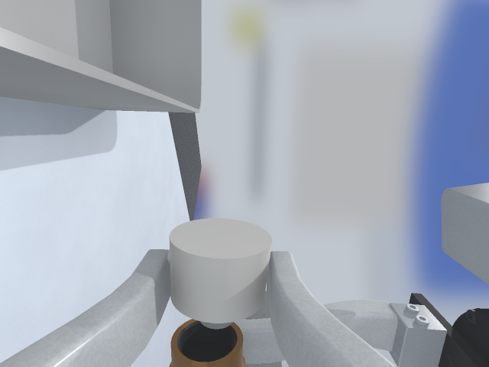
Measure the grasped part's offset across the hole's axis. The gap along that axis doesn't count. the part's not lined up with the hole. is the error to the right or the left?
to the right

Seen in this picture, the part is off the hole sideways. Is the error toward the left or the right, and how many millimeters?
Toward the right, 3.1 mm

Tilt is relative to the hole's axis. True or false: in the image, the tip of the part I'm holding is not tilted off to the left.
False

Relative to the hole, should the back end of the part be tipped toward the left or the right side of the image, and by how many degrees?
Toward the left side, 3 degrees

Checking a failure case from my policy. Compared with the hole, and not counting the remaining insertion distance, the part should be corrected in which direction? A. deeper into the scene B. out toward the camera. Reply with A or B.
B
